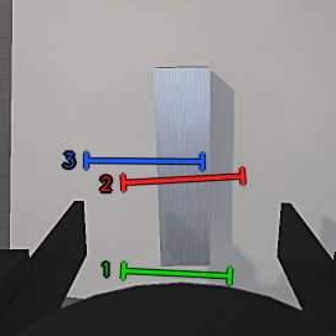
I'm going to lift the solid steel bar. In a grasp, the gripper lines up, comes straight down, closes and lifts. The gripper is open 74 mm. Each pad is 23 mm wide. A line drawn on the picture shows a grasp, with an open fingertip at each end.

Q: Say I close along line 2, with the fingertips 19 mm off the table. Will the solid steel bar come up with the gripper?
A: Yes
